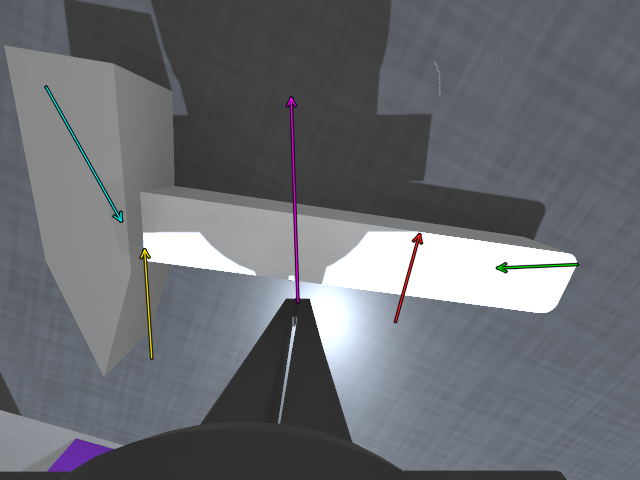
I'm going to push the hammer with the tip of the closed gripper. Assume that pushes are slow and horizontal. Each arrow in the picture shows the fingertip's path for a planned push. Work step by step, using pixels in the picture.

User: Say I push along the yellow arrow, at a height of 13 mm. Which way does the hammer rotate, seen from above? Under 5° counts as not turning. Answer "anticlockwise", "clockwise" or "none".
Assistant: Center of mass: (138, 211)
Path: (151, 358) to (144, 249)
Looking along the push, its line passes 1 mm right of the center of mass.
The fingertip meets that side 74° from head-on, so it slides along it, and the force ends up left of the center of mass.
That turns it clockwise.
Answer: clockwise
